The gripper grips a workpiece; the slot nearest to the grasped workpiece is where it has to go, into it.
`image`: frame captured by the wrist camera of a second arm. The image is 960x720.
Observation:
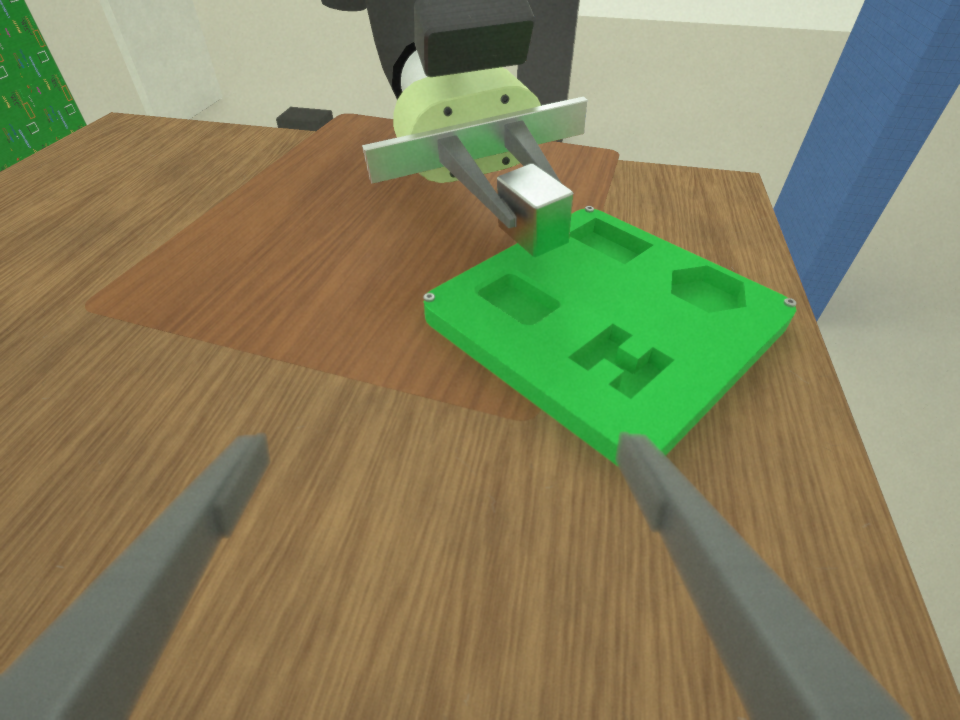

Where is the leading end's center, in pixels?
(532, 234)

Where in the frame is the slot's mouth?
(519, 295)

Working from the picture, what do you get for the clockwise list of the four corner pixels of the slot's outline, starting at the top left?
(474, 289), (510, 269), (564, 301), (528, 324)

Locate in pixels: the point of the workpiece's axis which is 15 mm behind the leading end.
(533, 209)

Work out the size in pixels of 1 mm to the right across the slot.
1.9

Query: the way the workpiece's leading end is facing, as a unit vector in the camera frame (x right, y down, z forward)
[0.05, 0.66, 0.75]

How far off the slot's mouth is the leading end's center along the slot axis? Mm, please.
26 mm

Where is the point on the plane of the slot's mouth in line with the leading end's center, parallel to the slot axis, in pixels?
(529, 276)

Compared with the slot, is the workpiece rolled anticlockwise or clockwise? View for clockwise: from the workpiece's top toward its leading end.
Clockwise

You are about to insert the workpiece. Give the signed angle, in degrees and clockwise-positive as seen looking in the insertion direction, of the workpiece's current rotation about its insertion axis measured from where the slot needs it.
+12°

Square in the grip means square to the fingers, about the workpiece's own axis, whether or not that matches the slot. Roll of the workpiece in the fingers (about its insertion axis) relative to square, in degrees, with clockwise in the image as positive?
-11°

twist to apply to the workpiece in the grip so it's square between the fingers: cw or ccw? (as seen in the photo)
cw

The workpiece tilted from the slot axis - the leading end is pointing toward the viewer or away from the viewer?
Away

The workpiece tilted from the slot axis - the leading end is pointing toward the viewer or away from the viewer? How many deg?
4 deg away

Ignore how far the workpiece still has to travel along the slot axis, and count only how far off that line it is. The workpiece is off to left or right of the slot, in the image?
Right

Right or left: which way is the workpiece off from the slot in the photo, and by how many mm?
Right, 4 mm

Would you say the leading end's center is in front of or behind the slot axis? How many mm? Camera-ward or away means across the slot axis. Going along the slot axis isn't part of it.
18 mm behind

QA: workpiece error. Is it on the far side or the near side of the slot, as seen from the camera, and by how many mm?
Far side, 18 mm
